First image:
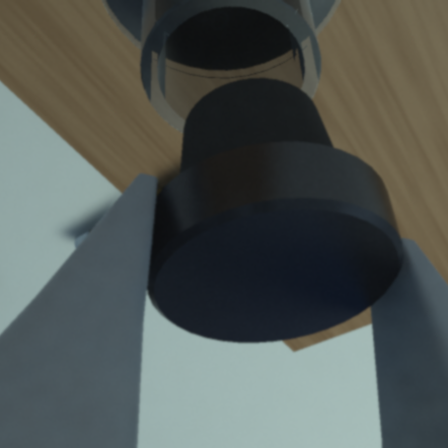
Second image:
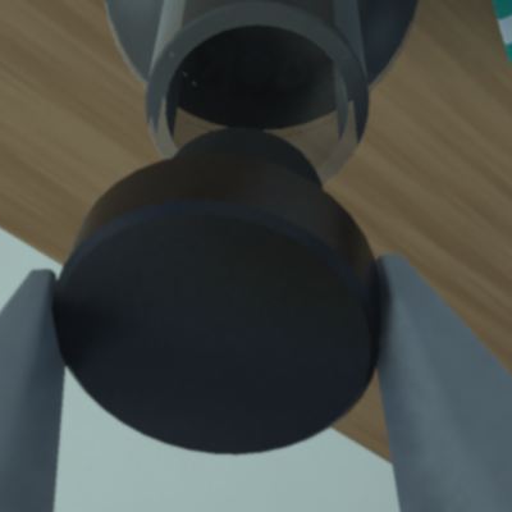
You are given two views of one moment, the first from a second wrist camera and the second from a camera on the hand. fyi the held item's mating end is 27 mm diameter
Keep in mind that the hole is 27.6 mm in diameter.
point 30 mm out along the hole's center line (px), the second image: (251, 238)
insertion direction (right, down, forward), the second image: [0.06, -0.74, 0.67]

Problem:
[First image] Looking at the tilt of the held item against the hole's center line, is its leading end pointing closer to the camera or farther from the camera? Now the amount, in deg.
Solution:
6° closer

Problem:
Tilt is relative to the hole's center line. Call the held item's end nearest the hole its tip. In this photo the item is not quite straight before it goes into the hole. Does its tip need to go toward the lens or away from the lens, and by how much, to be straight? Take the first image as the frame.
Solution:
Away from the lens, 6°
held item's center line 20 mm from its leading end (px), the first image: (267, 226)

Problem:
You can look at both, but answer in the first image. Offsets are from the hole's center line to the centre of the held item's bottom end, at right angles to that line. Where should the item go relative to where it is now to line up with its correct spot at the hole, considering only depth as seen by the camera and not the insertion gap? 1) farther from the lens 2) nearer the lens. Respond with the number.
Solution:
1

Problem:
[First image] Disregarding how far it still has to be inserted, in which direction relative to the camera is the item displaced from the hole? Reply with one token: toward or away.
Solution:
toward
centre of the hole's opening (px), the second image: (256, 113)
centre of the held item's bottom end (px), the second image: (241, 204)
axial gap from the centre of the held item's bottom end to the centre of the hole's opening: 18.8 mm
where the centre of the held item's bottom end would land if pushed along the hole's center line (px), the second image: (245, 130)
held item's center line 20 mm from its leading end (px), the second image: (223, 291)
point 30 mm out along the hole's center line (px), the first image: (241, 189)
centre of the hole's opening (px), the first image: (231, 75)
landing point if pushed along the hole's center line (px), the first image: (244, 64)
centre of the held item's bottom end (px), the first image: (251, 131)
